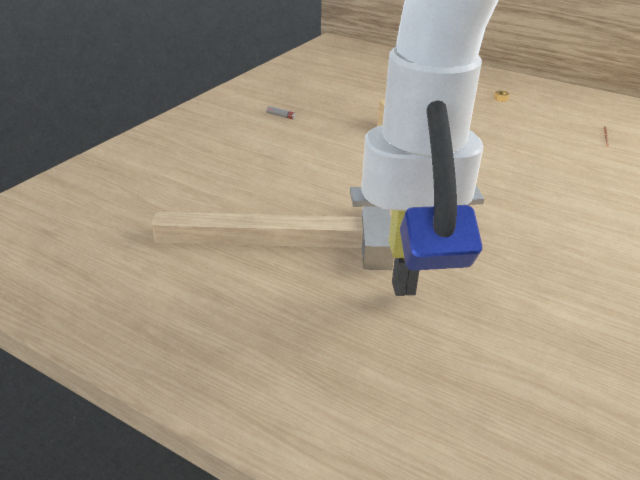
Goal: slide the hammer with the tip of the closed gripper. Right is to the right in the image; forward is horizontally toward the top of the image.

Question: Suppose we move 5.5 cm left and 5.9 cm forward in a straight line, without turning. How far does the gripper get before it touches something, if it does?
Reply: About 4.3 cm
